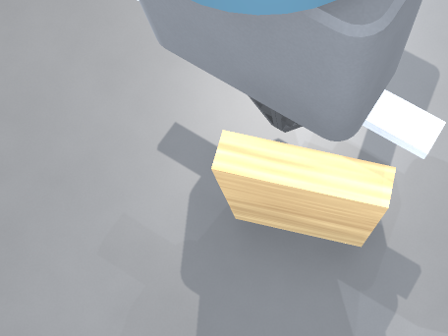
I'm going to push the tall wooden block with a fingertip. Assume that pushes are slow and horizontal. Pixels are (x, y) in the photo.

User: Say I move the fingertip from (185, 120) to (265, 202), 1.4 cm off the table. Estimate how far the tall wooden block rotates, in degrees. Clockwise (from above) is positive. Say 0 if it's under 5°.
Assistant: -47
